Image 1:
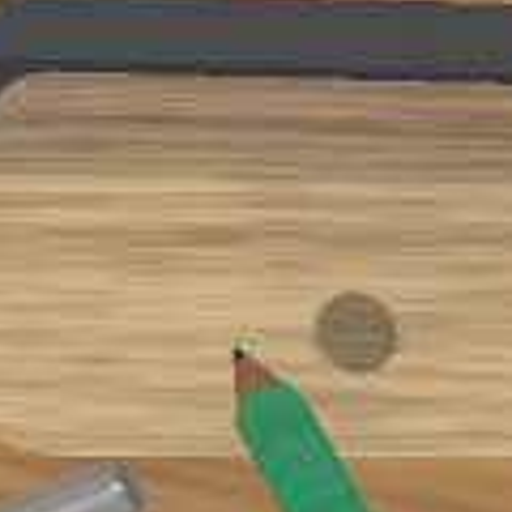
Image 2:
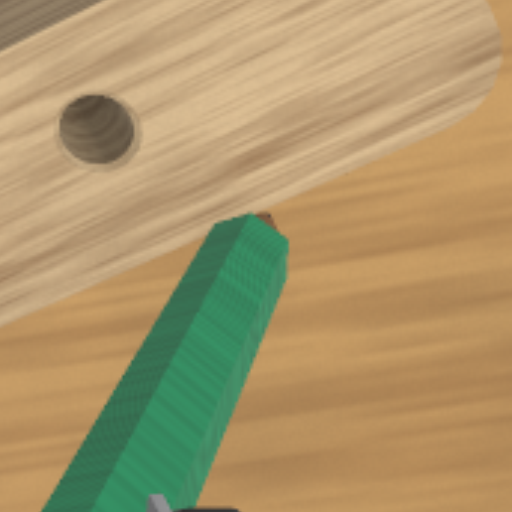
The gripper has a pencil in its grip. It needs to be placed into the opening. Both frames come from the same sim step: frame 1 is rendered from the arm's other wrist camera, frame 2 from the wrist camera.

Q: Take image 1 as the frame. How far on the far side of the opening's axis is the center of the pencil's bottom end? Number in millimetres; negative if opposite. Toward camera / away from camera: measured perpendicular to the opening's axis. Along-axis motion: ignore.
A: -6.7
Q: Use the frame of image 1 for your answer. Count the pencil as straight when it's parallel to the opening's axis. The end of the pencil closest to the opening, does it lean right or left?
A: It leans left.
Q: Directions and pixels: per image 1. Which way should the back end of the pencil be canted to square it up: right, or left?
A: It should be canted left.
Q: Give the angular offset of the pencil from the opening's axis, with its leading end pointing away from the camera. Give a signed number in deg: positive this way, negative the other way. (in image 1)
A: -10
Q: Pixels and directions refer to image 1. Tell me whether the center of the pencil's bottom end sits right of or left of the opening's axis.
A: left
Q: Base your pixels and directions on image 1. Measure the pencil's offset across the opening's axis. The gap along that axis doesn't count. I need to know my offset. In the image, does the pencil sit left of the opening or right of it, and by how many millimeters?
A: Left of it, 14.1 mm
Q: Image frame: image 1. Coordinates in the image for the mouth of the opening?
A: (357, 338)
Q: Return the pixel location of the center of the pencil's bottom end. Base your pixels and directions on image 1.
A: (236, 351)
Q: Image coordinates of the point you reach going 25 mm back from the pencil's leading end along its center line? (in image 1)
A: (312, 488)
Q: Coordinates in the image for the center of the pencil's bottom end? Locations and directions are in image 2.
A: (267, 216)
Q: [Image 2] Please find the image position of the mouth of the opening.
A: (97, 131)
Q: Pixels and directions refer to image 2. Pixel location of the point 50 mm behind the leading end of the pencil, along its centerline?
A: (173, 404)
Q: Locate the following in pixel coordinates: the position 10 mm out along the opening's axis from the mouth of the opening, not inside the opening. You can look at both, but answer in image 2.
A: (110, 155)
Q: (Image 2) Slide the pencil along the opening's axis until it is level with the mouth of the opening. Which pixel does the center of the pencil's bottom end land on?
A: (211, 146)
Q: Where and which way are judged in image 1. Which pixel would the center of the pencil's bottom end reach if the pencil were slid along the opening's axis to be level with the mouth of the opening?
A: (250, 269)
